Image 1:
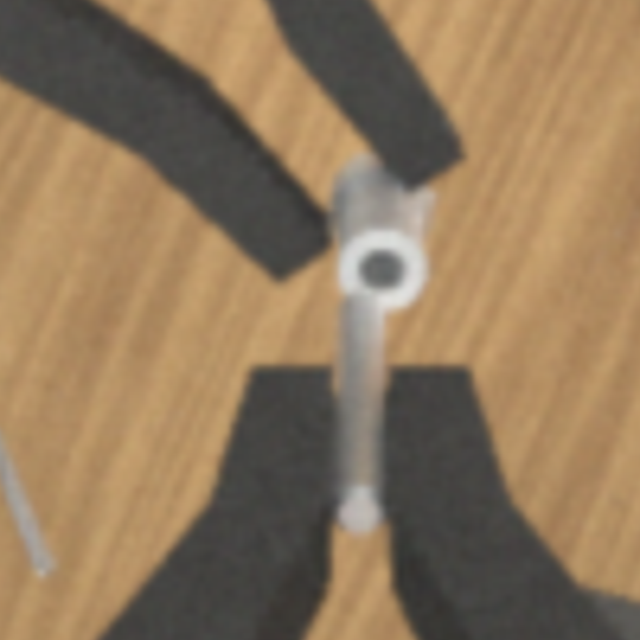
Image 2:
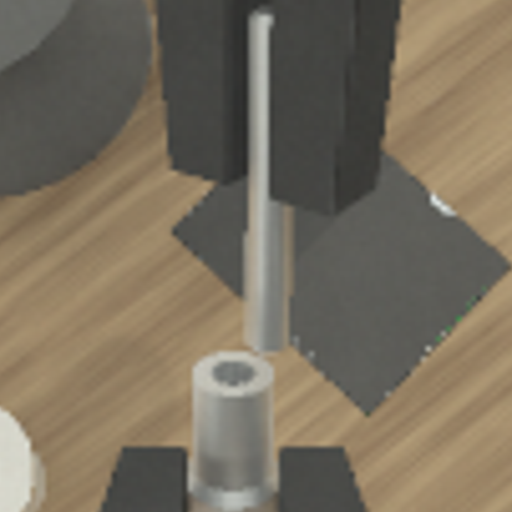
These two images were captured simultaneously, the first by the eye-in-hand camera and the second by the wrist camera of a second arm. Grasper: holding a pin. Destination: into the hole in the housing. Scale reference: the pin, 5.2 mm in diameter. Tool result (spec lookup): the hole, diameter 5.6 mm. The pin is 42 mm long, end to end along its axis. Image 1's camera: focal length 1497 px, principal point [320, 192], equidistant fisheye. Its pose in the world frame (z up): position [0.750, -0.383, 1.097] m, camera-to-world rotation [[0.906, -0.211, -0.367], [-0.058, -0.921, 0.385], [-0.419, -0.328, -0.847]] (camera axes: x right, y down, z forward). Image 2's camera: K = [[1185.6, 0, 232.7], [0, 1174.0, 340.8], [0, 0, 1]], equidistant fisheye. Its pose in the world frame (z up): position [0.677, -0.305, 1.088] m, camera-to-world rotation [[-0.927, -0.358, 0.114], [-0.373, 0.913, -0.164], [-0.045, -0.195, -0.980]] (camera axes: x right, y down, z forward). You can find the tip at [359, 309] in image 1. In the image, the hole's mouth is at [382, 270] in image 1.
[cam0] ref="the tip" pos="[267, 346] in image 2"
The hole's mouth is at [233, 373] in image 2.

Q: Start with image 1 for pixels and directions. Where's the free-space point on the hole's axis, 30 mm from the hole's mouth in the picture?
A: [387, 397]
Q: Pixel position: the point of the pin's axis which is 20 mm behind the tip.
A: [360, 394]
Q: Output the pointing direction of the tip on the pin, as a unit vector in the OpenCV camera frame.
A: [0.02, -0.36, 0.93]
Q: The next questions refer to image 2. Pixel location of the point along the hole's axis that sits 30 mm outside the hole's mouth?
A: [233, 147]
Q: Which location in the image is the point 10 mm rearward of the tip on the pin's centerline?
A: [268, 274]
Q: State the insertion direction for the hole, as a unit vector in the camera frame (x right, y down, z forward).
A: [0.00, 0.85, 0.52]
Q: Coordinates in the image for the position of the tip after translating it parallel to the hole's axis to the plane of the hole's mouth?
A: [267, 367]
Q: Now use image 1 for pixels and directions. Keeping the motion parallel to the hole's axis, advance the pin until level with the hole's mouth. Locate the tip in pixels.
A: [359, 298]
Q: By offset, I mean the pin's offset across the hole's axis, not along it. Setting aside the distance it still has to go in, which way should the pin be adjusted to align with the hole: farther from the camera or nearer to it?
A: Nearer
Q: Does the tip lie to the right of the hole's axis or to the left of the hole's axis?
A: Left
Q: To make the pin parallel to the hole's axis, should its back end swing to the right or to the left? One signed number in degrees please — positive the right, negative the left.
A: 0
